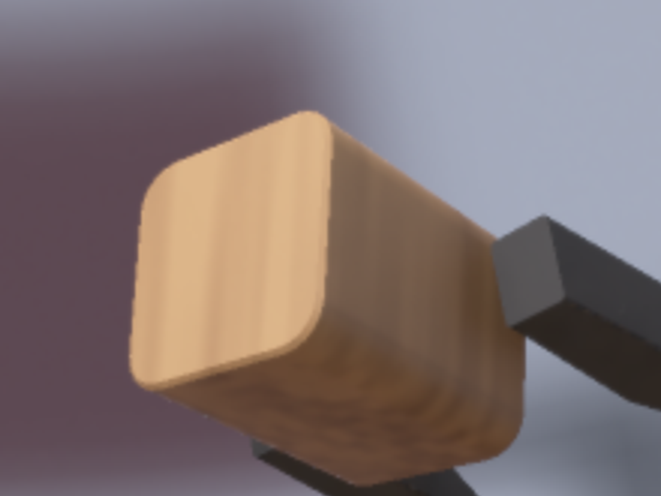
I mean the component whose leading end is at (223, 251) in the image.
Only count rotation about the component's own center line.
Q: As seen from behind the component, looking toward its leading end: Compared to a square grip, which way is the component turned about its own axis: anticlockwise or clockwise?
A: Anticlockwise
